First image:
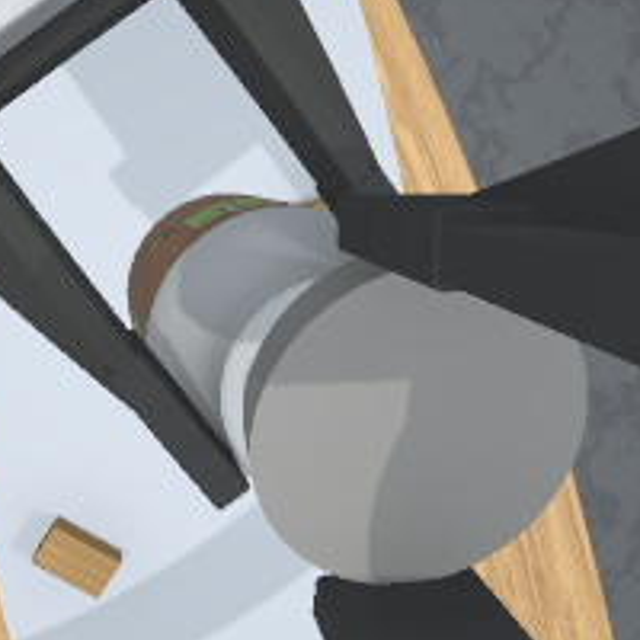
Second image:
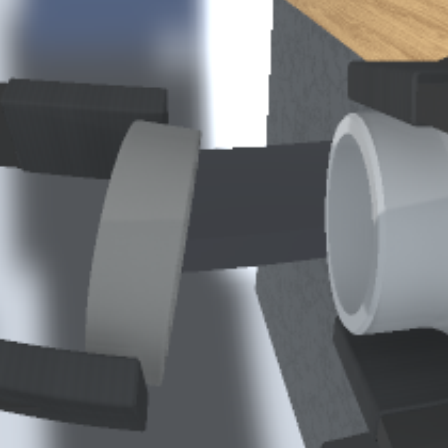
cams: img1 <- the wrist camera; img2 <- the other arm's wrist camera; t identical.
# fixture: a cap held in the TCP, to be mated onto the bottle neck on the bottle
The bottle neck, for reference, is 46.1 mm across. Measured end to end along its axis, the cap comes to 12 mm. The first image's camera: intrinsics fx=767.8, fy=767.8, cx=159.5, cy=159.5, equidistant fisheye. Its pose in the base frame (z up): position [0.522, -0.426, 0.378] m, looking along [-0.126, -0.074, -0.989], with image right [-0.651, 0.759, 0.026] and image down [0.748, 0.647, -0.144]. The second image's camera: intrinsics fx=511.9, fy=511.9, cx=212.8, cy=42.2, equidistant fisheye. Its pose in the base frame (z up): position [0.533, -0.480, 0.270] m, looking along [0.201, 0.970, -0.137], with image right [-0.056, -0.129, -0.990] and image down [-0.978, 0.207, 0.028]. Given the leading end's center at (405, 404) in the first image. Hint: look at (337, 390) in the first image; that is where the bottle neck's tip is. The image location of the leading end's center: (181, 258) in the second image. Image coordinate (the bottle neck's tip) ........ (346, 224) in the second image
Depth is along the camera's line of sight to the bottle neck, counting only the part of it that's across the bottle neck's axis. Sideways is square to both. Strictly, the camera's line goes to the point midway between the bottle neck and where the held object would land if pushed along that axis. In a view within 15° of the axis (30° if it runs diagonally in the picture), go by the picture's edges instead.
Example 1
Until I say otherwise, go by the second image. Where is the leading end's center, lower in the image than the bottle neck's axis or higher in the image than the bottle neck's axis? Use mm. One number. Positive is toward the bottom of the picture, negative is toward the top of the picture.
6.3

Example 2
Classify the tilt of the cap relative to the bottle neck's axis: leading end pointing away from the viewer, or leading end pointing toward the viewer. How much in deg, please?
3° away

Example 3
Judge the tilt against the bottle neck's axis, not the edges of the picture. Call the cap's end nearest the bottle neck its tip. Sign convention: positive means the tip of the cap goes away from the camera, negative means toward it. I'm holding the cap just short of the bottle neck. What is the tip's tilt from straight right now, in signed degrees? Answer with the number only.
3

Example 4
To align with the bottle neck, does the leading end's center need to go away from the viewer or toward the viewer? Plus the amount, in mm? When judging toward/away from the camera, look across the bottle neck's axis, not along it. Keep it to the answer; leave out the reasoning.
3.9 mm away

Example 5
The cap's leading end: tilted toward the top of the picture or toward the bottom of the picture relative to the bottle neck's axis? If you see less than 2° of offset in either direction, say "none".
Down

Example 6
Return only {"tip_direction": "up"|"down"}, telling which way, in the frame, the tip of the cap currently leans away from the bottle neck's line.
{"tip_direction": "down"}
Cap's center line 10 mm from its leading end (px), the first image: (424, 431)
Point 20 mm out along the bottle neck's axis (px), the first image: (373, 423)
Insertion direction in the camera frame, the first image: [-0.10, 0.00, 1.00]
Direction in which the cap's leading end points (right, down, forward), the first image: [0.02, -0.09, 1.00]
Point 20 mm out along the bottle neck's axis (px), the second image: (249, 227)
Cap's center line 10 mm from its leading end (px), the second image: (130, 249)
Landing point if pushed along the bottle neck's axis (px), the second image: (352, 254)
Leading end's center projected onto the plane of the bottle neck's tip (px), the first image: (338, 354)
